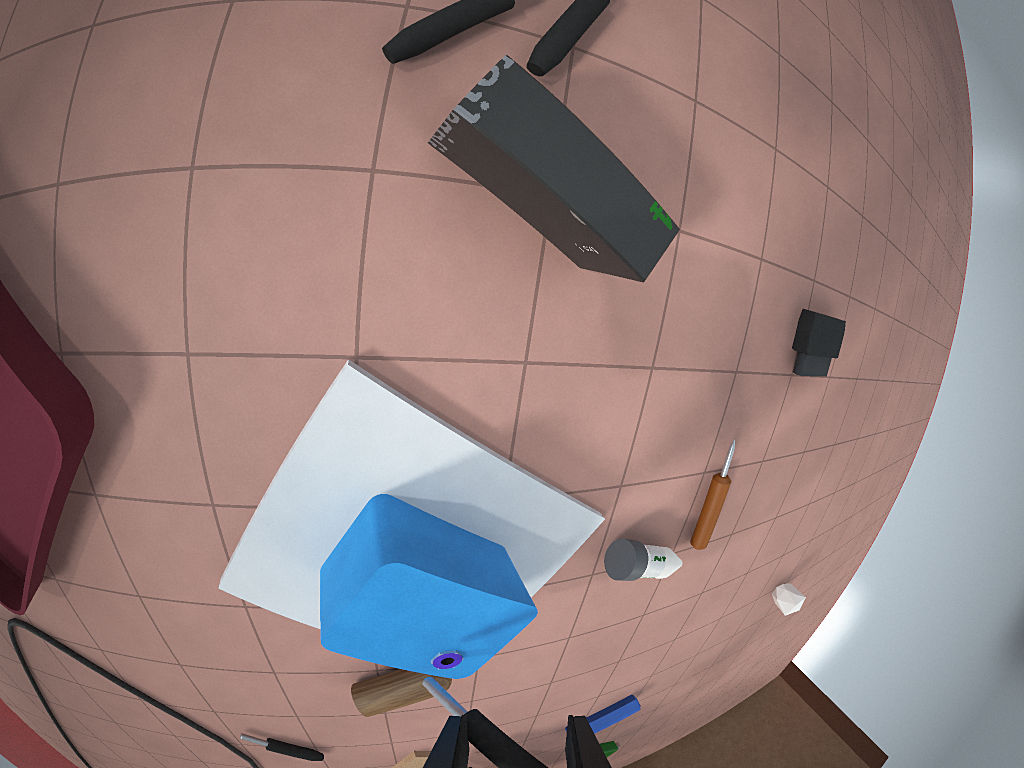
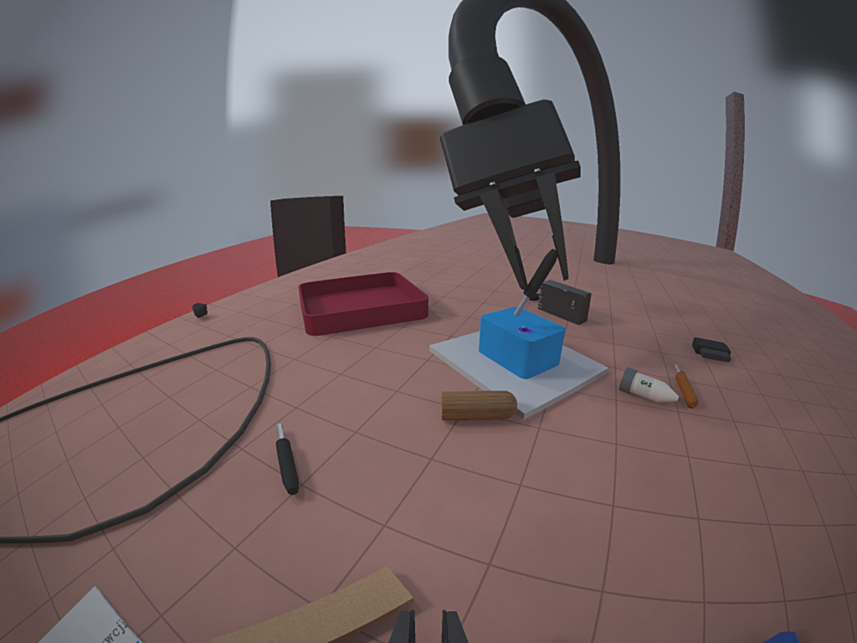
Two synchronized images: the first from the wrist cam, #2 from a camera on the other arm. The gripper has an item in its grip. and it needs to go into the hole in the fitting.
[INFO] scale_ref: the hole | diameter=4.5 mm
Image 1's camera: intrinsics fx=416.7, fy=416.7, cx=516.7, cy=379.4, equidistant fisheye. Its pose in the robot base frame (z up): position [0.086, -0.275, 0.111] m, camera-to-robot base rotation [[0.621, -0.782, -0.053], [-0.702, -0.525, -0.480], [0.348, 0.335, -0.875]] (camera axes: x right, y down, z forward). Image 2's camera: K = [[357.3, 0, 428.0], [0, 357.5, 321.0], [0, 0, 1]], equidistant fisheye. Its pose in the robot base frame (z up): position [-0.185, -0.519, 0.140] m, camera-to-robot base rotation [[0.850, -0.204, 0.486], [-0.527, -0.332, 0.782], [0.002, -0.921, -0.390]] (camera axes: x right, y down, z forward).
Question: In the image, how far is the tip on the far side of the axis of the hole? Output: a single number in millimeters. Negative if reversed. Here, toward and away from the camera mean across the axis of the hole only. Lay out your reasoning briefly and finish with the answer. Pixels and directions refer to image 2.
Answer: Image 2: tip at (515, 315), hole at (524, 329)
Image 1: tip at (426, 680), hole at (447, 661)
Let g be the gap along the axis, d the offset away from image 2's camera, and s the offset to the right in image 2
s ≈ -7.9 mm
In image 2 it looks 9.8 mm out along the axis: 0.92 g + 0.4 d + 0.01 s = 9.8
In image 1 it looks 4.4 mm out along the axis: 0.86 g - 0.52 d + 0.01 s = 4.4
Solving: g = 8.4 mm, d = 5.3 mm
Final answer: 5.3
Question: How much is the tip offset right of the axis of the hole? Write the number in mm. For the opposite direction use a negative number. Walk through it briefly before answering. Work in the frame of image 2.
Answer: Tip at (515, 315), hole at (524, 329)
Gap along the axis ≈ 8.4 mm
Pushed straight in, it lands at (514, 325)
Its miss has a component of 10.7 px left
Scale that way ≈ 1.35 px/mm
Offset = 10.7 / 1.35 = 7.9 mm
Final answer: -7.9
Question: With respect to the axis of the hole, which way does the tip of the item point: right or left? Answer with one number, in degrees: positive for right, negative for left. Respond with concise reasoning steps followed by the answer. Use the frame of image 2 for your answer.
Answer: Tip at (515, 315)
50 mm back along its center line: (551, 257)
If it were straight, that would be at (521, 247)
The difference has a component of 30.7 px right
At about 1.44 px/mm, that's 30.7 / 1.44 = 21.3 mm
Its tail end leans asin(21.3 / 50) = 25° that way, so its tip points left
Final answer: -25
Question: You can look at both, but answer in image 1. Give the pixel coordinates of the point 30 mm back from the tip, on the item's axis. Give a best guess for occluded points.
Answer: (496, 746)
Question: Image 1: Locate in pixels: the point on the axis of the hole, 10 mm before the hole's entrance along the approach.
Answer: (455, 686)
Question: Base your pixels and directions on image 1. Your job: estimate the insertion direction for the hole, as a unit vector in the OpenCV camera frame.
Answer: [-0.35, -0.34, 0.88]
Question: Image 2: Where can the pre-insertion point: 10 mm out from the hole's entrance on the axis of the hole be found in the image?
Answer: (526, 317)
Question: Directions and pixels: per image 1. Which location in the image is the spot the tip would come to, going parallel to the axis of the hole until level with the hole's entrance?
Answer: (420, 658)
